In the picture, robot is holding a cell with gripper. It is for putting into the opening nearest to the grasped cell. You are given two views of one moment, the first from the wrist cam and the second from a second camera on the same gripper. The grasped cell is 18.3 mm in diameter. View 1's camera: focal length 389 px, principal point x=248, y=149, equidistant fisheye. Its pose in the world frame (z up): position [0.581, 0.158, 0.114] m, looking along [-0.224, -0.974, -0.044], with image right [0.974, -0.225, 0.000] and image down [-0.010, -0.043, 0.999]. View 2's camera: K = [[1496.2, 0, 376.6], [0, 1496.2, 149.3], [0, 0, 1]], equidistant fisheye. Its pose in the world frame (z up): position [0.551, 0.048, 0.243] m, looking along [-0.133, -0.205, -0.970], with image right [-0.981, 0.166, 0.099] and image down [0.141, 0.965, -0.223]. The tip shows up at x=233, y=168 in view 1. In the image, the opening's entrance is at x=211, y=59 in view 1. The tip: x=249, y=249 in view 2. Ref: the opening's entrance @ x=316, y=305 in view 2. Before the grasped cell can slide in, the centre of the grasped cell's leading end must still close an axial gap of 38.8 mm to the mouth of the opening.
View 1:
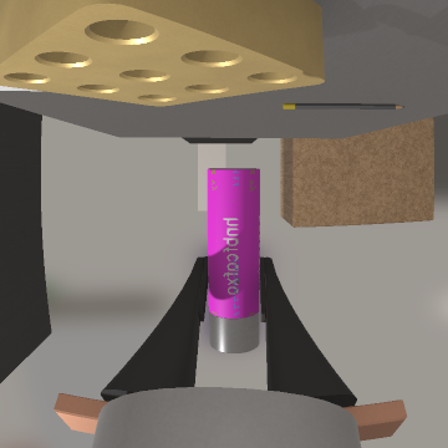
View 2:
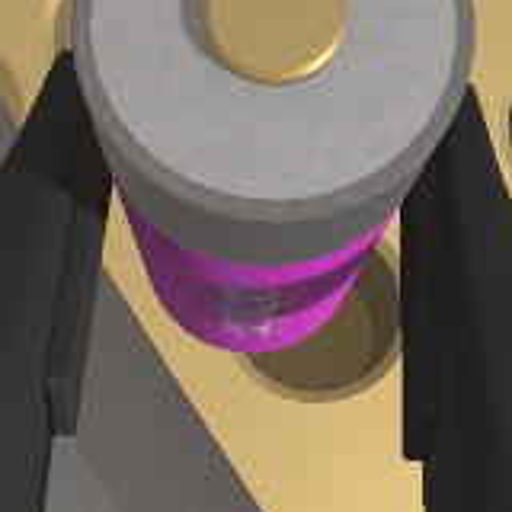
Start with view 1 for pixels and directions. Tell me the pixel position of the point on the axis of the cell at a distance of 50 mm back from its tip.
x=234, y=306
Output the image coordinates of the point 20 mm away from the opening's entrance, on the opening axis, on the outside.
x=210, y=114
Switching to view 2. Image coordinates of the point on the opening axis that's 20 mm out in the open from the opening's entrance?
x=328, y=281
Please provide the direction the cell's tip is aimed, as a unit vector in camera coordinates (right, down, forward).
[-0.10, 0.22, 0.97]
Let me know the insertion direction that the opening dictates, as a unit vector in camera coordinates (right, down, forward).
[-0.10, 0.22, 0.97]
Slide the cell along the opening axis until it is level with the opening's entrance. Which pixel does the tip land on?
x=244, y=303
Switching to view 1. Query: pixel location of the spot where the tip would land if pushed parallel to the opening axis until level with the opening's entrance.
x=234, y=58
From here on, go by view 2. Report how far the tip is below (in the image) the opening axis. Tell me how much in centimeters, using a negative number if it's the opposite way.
-0.01
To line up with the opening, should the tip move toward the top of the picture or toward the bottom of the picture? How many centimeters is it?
Down, 0.01 cm
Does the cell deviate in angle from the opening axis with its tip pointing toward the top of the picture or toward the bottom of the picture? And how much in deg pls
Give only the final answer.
0 deg
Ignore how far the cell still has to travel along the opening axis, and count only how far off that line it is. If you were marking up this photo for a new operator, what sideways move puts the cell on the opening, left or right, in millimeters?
Right, 8.1 mm
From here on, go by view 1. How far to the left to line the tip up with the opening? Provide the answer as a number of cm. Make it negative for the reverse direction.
0.80
